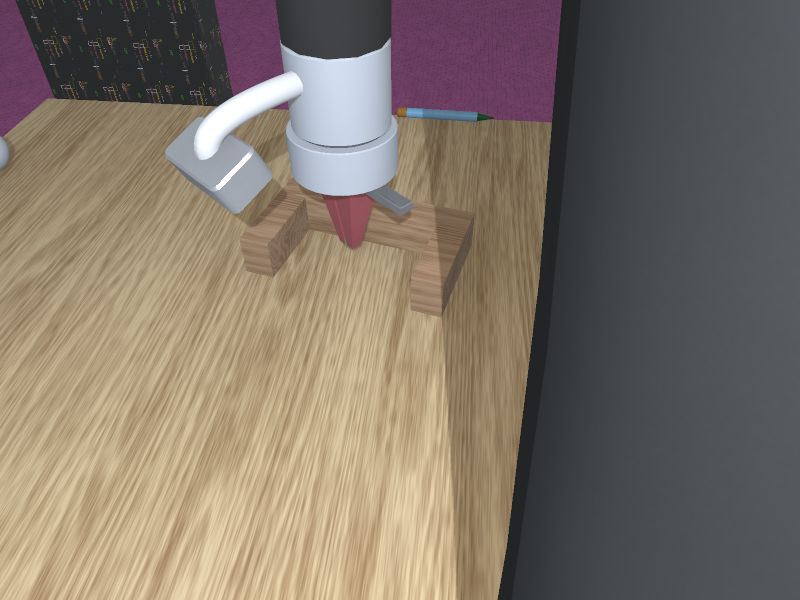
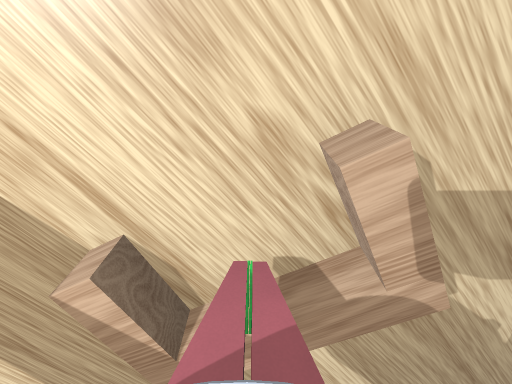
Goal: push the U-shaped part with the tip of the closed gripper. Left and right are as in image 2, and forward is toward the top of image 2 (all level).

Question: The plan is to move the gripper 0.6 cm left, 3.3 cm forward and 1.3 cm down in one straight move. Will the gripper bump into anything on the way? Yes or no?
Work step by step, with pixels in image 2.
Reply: Path of the gripper's tip: [249, 267] to [234, 185]
Height above the table: 2.1 cm to 0.8 cm
Nothing is in the way.
Answer: No

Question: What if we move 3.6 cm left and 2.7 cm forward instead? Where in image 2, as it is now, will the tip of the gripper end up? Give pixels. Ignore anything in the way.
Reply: [157, 214]

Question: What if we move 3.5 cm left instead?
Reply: [169, 267]

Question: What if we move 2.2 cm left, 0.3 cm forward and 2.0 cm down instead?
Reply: [205, 234]
